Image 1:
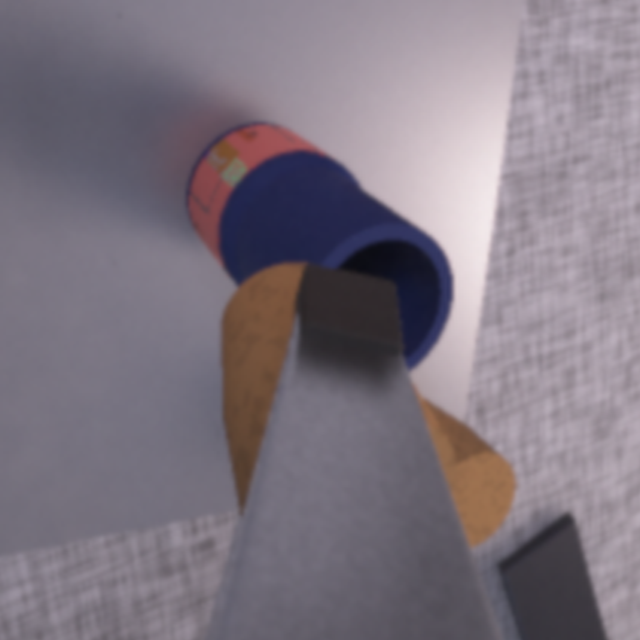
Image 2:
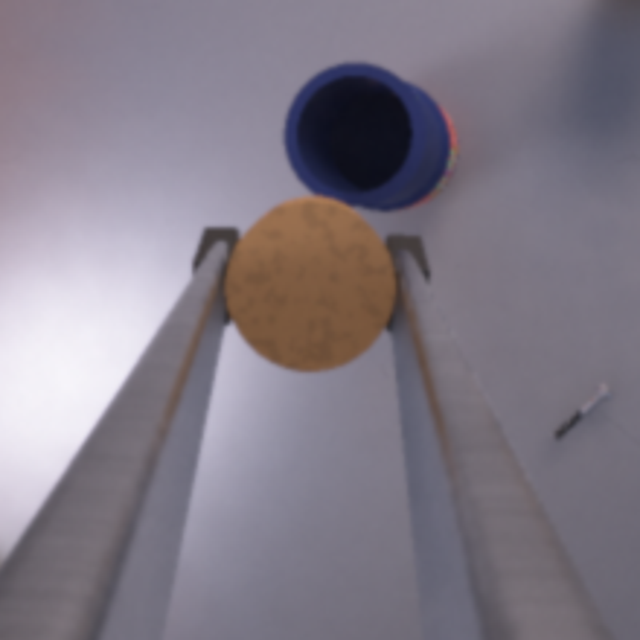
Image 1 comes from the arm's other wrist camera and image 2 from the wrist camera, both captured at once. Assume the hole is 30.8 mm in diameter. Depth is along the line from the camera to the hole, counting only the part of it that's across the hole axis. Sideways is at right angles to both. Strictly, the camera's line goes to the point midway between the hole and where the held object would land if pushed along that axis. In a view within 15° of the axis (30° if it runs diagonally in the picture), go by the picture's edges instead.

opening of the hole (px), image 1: x=380, y=307
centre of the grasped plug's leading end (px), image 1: x=282, y=315
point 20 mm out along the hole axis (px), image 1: x=429, y=352
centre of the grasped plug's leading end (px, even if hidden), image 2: x=312, y=251
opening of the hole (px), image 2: x=353, y=133
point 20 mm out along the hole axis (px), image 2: x=336, y=128
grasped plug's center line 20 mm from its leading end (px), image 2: x=311, y=267
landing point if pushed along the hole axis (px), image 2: x=325, y=247
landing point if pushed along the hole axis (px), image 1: x=257, y=284
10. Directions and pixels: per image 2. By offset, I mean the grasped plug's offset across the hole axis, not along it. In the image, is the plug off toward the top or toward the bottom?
Bottom
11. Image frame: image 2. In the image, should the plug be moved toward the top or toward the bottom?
Top
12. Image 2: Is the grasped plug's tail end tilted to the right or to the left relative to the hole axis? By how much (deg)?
14.0° right
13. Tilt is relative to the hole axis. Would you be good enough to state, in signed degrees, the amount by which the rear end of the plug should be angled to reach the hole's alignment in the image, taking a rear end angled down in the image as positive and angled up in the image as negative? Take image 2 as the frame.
-4.7°
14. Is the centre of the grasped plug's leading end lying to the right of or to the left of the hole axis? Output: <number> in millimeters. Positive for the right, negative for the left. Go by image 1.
-14.9
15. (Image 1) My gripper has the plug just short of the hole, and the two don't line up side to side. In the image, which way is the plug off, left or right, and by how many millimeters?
Left, 14.9 mm
